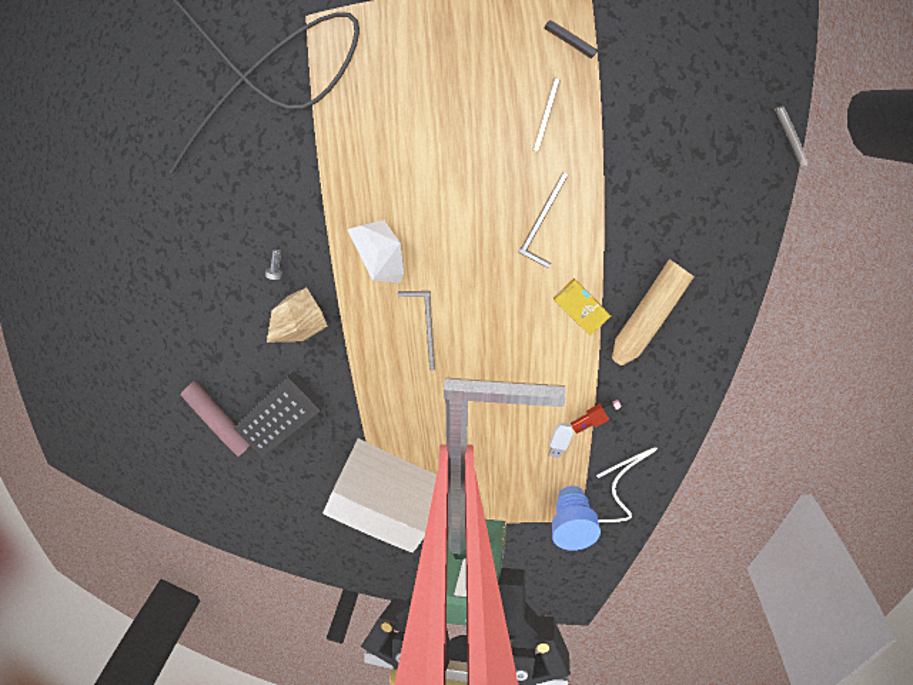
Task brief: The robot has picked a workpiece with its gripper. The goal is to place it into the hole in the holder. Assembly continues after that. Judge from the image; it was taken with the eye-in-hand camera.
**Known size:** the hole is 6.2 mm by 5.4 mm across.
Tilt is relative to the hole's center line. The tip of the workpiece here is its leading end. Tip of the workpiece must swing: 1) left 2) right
2
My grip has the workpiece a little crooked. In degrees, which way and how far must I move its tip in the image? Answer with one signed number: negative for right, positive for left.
-2°
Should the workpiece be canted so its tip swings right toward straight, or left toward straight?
Right
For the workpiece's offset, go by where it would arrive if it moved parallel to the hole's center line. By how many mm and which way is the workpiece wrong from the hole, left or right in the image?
1.3 mm left
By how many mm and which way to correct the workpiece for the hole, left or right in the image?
1.3 mm right
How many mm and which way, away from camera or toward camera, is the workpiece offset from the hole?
6.5 mm toward the camera.
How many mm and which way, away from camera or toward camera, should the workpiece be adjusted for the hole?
6.5 mm away from the camera.
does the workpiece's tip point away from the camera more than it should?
yes
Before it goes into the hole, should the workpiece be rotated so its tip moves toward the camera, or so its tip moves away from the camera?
It should be rotated so its tip moves toward the camera.
